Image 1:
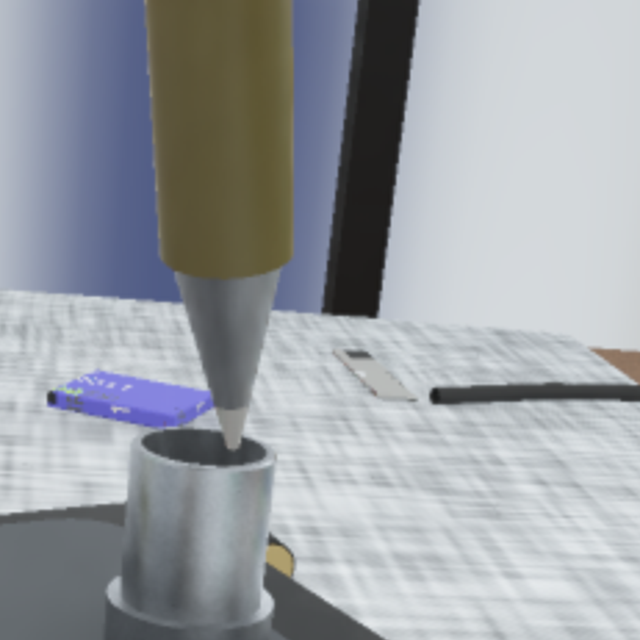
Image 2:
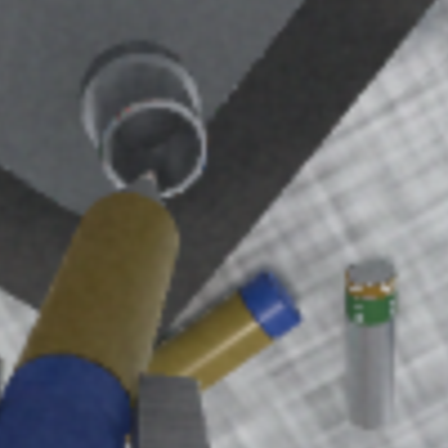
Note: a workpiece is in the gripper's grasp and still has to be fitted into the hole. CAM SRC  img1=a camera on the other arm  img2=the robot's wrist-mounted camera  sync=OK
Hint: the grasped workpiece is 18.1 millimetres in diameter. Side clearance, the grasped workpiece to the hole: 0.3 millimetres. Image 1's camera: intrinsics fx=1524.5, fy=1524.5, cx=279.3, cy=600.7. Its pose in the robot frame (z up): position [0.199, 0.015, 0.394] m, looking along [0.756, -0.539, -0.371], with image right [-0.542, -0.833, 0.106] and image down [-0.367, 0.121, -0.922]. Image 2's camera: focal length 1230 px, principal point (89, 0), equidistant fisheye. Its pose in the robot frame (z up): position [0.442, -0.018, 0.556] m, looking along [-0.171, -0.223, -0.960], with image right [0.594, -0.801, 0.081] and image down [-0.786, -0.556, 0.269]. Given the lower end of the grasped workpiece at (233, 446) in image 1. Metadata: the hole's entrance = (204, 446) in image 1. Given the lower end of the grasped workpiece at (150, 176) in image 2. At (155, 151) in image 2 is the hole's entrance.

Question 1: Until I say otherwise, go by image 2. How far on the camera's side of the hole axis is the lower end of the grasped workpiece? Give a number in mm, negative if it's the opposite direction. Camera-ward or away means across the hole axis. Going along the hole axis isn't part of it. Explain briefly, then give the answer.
Image 2: leading end at (150, 176), hole at (155, 151)
Image 1: leading end at (233, 446), hole at (204, 446)
Let g be the gap along the axis, d the offset away from image 2's camera, and s the offset to the right in image 2
s ≈ -2.6 mm
In image 2 it looks 4.5 mm out along the axis: 0.41 g + 0.91 d + 0.01 s = 4.5
In image 1 it looks 0.4 mm out along the axis: 0.96 g - 0.02 d + 0.28 s = 0.4
Solving: g = 1.3 mm, d = 4.4 mm
Answer: -4.4

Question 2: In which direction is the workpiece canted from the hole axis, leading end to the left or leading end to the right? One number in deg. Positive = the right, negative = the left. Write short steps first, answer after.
Leading end at (150, 176)
50 mm back along its center line: (110, 290)
If it were straight, that would be at (188, 298)
The difference has a component of 71.8 px to the left
At about 6.13 px/mm, that's 71.8 / 6.13 = 11.7 mm
Its tail end leans asin(11.7 / 50) = 14° that way, so its leading end points to the right
Answer: +14

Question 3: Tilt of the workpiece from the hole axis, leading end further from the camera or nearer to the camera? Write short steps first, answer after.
Leading end at (150, 176)
50 mm back along its center line: (110, 290)
If it were straight, that would be at (188, 298)
The difference has a component of 26.9 px nearer to the camera
At about 5.25 px/mm, that's 26.9 / 5.25 = 5.1 mm
Its tail end leans asin(5.1 / 50) = 6° that way, so its leading end points further from the camera
Answer: Further

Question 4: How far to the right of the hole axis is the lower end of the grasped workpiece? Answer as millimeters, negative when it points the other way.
-2.6
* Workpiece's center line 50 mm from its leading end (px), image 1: (222, 102)
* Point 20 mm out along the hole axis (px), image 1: (216, 312)
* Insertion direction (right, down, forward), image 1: [-0.11, 0.92, 0.37]
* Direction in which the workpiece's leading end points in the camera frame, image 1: [0.01, 0.82, 0.58]
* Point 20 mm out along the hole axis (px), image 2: (169, 192)
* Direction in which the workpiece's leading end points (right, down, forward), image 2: [0.18, -0.24, 0.95]
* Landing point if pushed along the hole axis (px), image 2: (149, 173)
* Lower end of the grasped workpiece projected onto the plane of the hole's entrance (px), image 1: (232, 454)
